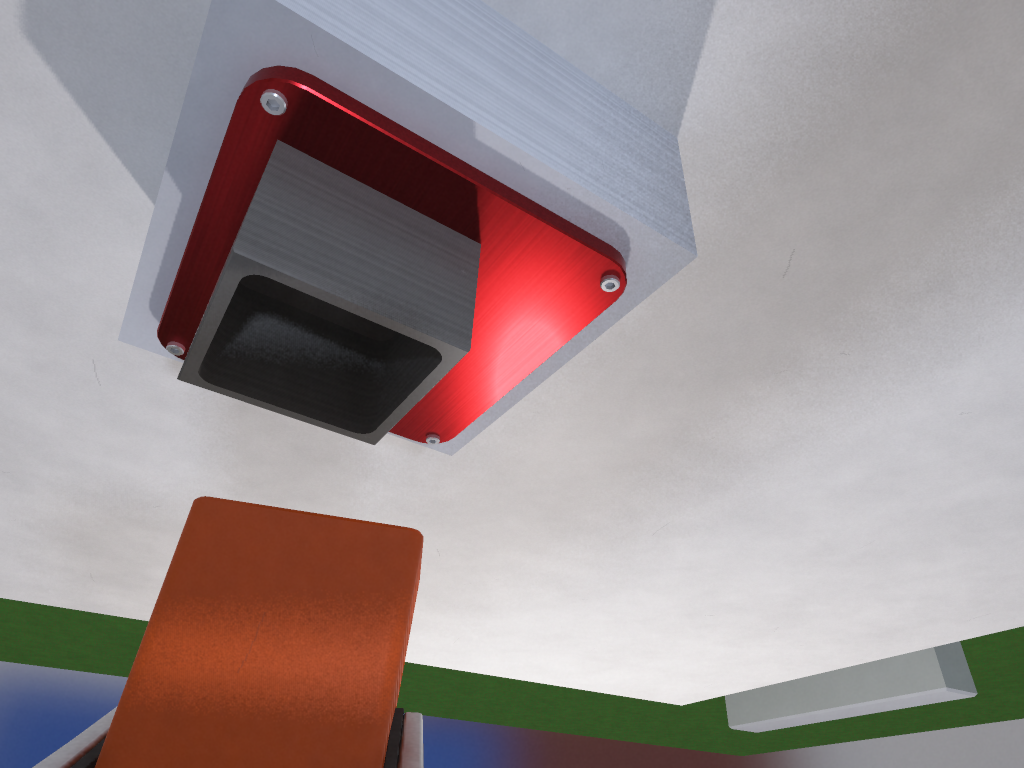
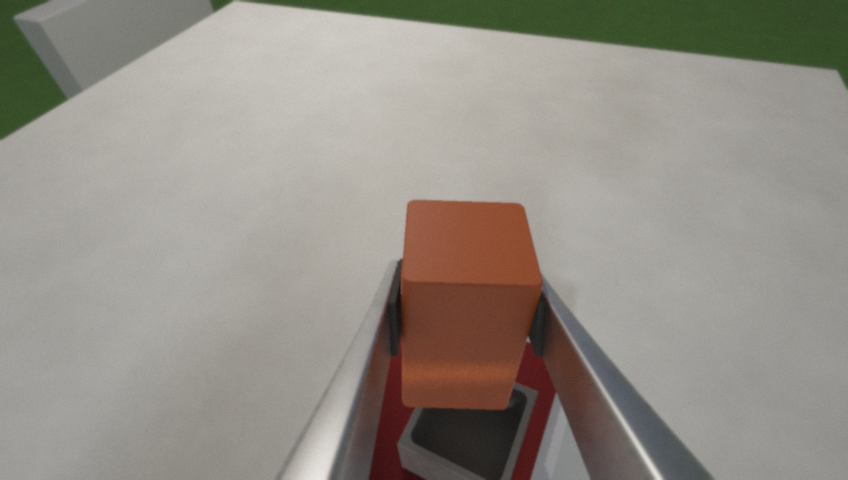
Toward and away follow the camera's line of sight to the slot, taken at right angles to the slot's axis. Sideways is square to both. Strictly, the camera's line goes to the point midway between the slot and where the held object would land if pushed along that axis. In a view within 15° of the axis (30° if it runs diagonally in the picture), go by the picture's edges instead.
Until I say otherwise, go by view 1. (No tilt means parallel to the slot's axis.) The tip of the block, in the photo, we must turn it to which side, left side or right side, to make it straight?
left

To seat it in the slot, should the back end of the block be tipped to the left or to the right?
right

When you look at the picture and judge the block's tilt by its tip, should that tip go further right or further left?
The tip should go further left.

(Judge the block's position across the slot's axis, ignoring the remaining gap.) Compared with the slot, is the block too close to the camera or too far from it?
Too far

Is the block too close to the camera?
No.

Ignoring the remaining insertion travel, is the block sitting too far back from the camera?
Yes.

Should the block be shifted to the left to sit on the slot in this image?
Yes

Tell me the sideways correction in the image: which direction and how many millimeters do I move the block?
Left, 8.2 mm

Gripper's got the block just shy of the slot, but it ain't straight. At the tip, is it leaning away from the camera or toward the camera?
Toward

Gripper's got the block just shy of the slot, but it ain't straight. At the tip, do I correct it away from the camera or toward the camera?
Away
